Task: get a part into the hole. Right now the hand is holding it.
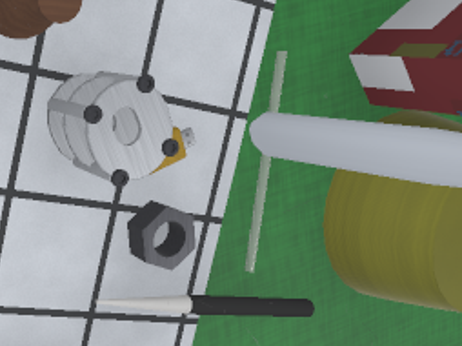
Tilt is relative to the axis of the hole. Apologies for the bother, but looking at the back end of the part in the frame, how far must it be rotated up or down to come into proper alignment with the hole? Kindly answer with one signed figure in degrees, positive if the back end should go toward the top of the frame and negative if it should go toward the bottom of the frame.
-3.2°
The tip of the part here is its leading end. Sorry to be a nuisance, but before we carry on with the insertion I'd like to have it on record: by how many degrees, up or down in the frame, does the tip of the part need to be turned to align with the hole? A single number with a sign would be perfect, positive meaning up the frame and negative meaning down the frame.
+3.2°
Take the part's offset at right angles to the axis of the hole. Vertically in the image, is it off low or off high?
High
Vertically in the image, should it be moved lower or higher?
Lower
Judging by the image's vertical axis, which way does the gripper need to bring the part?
Down
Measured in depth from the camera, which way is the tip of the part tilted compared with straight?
Toward the camera
